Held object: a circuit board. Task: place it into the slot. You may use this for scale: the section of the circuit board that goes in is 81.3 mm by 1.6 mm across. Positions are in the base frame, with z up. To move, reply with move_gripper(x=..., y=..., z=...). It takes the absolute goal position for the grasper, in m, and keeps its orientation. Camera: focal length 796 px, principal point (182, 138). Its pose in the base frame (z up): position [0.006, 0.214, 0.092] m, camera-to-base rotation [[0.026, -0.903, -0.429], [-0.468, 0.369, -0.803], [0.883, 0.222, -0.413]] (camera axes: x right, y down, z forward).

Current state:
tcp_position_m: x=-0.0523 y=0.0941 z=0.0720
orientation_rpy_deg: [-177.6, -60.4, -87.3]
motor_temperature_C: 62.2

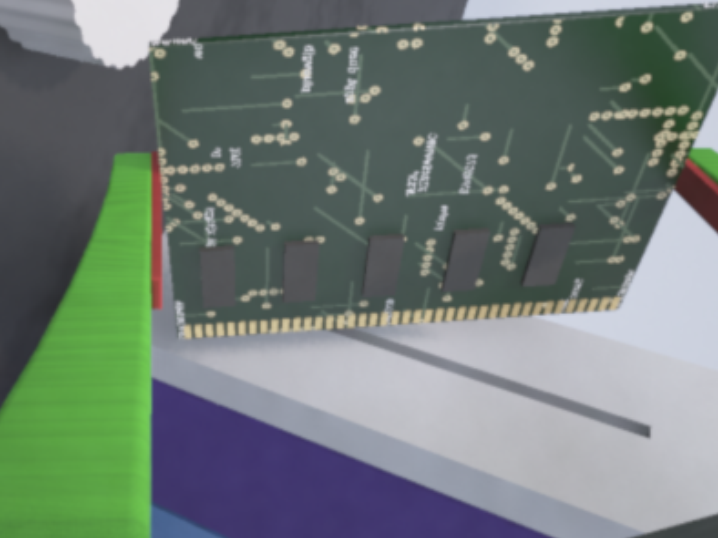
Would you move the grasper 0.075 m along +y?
move_gripper(x=-0.0523, y=0.1691, z=0.0720)

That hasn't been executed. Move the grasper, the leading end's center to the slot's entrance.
move_gripper(x=-0.0680, y=0.0816, z=0.0765)

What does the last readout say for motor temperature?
62.2 C
